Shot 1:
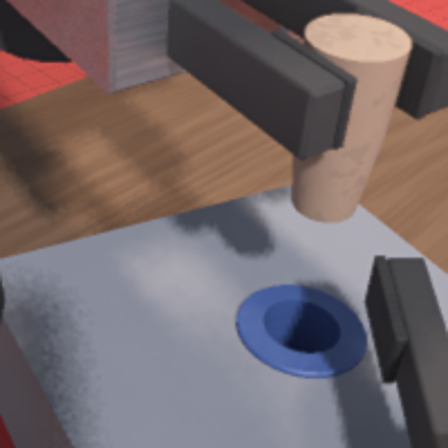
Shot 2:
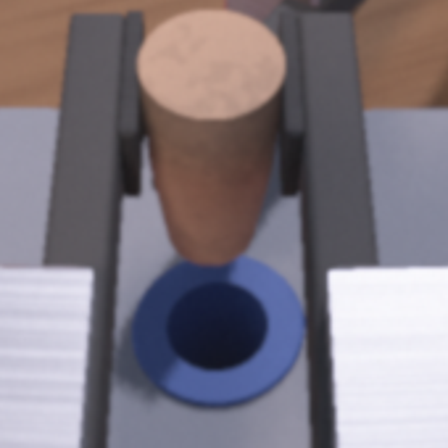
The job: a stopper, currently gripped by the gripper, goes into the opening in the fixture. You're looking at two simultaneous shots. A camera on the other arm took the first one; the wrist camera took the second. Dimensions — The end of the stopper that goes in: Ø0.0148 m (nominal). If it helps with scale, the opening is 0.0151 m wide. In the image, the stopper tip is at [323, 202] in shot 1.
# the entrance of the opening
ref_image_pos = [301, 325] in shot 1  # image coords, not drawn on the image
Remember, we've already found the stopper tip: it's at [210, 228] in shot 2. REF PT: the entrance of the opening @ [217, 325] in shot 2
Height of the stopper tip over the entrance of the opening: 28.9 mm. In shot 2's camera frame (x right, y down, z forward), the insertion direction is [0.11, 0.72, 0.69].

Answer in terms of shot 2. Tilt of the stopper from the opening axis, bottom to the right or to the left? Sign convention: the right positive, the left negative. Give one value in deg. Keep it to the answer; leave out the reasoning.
-4
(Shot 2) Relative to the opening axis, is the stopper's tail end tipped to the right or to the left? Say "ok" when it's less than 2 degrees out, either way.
right
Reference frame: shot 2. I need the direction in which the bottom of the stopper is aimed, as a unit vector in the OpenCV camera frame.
[0.03, 0.75, 0.67]
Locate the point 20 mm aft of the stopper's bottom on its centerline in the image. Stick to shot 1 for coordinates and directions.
[343, 104]
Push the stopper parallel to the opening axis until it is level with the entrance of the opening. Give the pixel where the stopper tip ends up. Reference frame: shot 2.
[224, 330]
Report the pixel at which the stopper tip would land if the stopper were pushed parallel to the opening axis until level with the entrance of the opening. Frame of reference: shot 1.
[295, 324]
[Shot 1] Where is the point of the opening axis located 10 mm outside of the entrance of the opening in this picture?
[310, 286]
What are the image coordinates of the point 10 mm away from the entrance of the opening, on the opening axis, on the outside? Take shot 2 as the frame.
[213, 293]
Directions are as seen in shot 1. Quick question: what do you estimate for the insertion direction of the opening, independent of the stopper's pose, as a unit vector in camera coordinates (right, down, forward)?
[-0.06, 0.83, 0.56]
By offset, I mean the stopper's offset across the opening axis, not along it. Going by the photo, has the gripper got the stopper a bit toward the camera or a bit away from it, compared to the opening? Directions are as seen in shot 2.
A bit toward the camera, 0.9 mm.
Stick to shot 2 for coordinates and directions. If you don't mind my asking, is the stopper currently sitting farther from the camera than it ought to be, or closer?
closer
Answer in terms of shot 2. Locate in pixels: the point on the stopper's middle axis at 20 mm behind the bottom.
[211, 130]
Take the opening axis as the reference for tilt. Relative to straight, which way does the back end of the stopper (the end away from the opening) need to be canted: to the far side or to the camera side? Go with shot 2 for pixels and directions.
Camera side
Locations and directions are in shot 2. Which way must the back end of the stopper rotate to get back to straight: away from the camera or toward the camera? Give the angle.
Toward the camera, 2°
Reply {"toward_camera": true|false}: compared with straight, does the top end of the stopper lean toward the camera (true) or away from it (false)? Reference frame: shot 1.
{"toward_camera": true}
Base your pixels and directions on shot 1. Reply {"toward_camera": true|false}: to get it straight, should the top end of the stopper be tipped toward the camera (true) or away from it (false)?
{"toward_camera": false}
